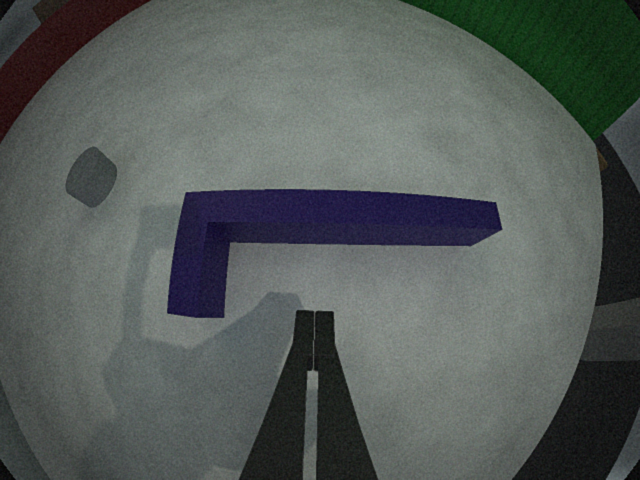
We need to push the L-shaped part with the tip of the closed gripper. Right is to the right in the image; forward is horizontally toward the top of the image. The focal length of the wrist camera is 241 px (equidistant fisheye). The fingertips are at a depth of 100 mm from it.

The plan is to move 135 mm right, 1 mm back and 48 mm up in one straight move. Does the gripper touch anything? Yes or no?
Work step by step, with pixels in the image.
Path of the gripper's tip: [314, 319] to [598, 285]
Height above the table: 22 mm to 70 mm
Nothing is in the way.
Answer: No
